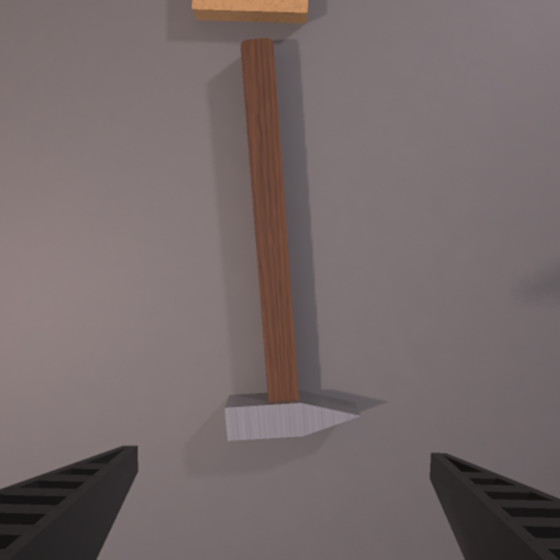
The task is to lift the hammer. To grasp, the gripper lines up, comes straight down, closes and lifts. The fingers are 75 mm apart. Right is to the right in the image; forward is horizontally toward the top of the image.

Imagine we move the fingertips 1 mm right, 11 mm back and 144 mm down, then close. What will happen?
It's held firmly, and lifts cleanly.

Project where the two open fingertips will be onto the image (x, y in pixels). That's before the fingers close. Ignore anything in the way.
[223, 350] and [349, 352]

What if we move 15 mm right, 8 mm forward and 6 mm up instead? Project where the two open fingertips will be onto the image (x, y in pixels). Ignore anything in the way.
[189, 438] and [501, 445]

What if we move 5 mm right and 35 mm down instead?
[188, 405] and [410, 409]

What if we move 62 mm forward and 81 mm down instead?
[198, 224] and [372, 227]
